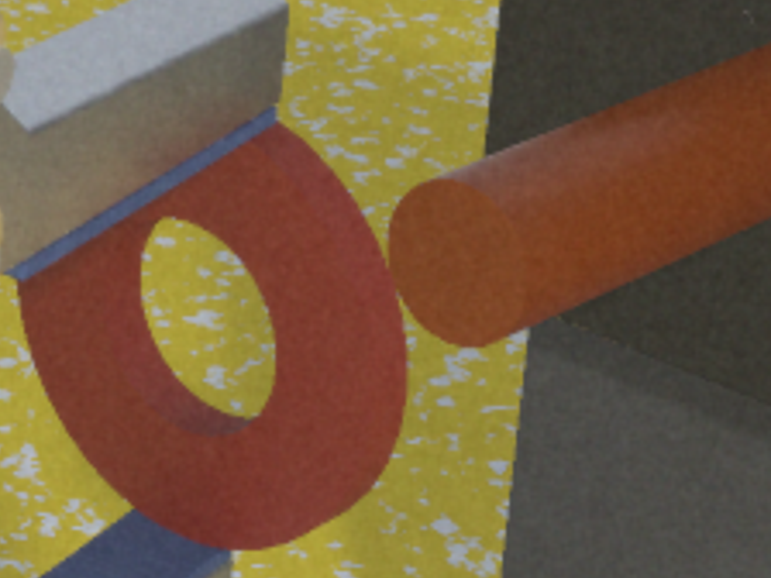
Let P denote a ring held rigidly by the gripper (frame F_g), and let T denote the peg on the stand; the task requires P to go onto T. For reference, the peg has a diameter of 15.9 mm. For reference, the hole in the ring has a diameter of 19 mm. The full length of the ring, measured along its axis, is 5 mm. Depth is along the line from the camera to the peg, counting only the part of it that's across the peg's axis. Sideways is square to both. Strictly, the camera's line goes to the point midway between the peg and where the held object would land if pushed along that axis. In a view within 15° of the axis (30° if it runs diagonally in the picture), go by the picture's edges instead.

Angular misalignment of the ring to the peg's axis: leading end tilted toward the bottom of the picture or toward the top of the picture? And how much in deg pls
2° up

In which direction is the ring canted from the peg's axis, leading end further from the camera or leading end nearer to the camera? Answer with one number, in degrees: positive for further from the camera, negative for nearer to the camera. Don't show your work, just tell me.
-1

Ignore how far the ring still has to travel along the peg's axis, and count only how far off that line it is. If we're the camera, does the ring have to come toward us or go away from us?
away from us

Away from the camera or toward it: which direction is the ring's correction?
Away from the camera.

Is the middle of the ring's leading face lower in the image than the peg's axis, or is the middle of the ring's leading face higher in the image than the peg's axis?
Higher

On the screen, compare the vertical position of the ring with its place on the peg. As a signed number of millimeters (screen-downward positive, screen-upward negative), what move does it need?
+4.1 mm
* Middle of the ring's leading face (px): (225, 309)
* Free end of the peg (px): (456, 263)
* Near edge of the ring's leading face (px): (381, 243)
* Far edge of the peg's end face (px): (396, 288)
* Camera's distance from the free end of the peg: 38.4 cm
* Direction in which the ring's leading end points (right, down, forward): [0.69, -0.23, 0.69]
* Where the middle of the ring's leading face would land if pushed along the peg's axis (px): (475, 206)
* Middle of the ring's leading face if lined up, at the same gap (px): (206, 370)
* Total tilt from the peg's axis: 2°
